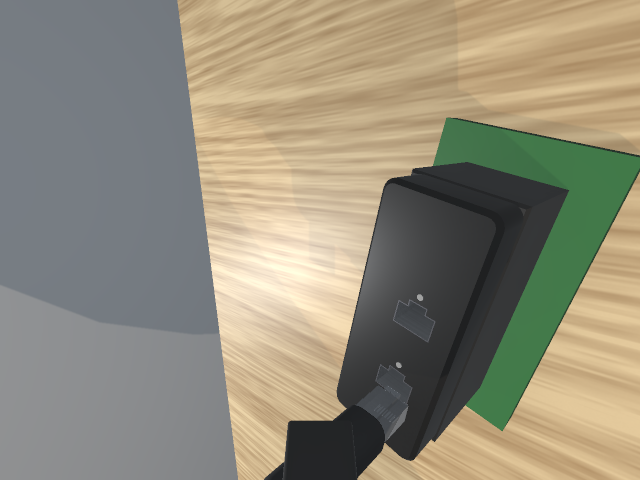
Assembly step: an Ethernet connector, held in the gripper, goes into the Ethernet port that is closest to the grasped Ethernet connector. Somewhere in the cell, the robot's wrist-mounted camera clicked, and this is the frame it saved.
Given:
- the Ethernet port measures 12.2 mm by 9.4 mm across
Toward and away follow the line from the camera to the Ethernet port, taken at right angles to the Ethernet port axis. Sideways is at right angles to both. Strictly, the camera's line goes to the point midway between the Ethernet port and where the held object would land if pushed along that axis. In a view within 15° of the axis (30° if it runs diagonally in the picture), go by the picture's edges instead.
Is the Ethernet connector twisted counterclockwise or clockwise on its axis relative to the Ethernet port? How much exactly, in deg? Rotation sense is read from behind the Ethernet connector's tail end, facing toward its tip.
counterclockwise, 4°
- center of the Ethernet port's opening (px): (393, 384)
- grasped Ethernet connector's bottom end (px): (391, 402)
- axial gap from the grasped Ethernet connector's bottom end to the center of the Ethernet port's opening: 2.4 mm
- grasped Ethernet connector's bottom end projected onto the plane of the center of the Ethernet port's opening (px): (395, 398)
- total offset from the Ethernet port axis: 5.3 mm
